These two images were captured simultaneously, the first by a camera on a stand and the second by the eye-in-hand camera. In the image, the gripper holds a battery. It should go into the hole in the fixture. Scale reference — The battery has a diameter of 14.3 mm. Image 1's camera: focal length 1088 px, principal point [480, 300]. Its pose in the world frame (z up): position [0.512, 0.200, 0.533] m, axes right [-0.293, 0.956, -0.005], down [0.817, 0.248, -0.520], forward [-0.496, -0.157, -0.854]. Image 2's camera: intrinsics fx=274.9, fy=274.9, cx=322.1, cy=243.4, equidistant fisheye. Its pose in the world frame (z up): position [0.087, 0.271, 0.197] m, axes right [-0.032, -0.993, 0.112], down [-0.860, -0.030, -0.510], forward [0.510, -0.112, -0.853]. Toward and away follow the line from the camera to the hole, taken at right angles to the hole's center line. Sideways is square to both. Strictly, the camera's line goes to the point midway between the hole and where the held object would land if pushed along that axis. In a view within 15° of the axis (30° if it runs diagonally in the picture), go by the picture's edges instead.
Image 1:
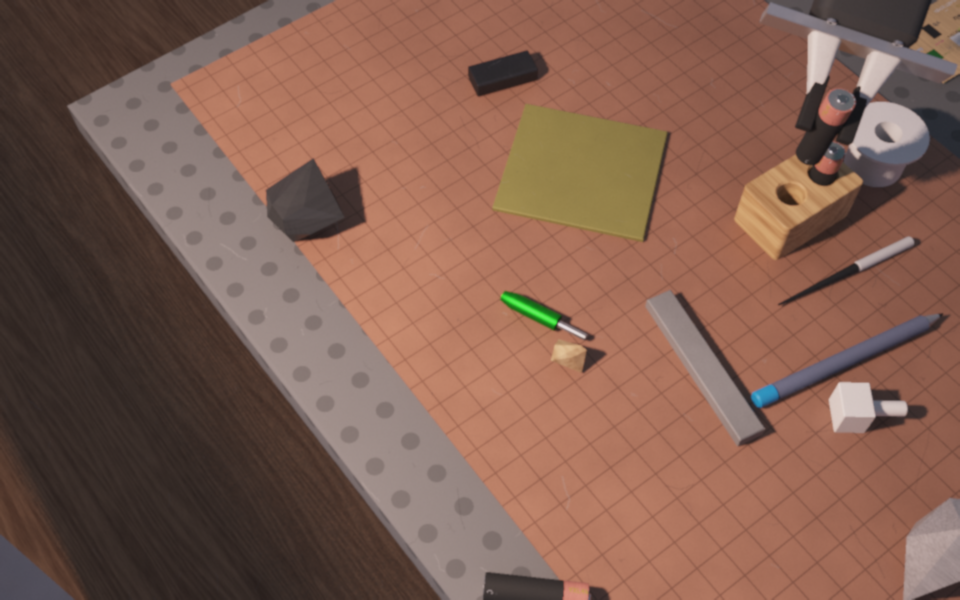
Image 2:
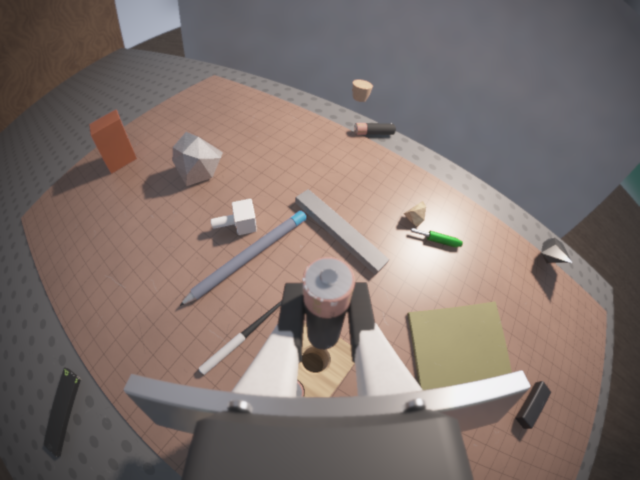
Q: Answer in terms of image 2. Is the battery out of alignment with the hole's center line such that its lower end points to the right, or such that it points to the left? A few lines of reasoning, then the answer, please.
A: Lower end at [323, 334]
50 mm back along its center line: [328, 277]
If it were straight, that would be at [345, 295]
The difference has a component of 15.5 px to the left
At about 3.68 px/mm, that's 15.5 / 3.68 = 4.2 mm
Its tail end leans asin(4.2 / 50) = 5° that way, so its lower end points to the right
So: right

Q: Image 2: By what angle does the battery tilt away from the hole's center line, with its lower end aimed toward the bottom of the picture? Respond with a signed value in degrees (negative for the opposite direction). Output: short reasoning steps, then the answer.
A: Lower end at [323, 334]
50 mm back along its center line: [328, 277]
If it were straight, that would be at [345, 295]
The difference has a component of 17.3 px toward the top of the picture
At about 3.44 px/mm, that's 17.3 / 3.44 = 5.0 mm
Its tail end leans asin(5.0 / 50) = 6° that way, so its lower end points toward the bottom of the picture
So: 6

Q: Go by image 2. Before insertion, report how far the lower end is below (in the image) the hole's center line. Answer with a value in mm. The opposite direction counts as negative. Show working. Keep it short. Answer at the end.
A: Lower end at [323, 334], hole at [315, 359]
Gap along the axis ≈ 41.9 mm
Pushed straight in, it lands at [315, 349]
Its miss has a component of 10.4 px toward the top of the picture
Scale that way ≈ 1.68 px/mm
Offset = 10.4 / 1.68 = 6.2 mm
So: -6.2
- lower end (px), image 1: [808, 154]
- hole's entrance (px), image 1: [791, 193]
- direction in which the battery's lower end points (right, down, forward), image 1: [-0.04, 0.41, 0.91]
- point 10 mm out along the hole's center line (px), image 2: [316, 357]
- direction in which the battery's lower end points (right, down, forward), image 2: [-0.03, 0.60, 0.80]
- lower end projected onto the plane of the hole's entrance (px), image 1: [789, 201]
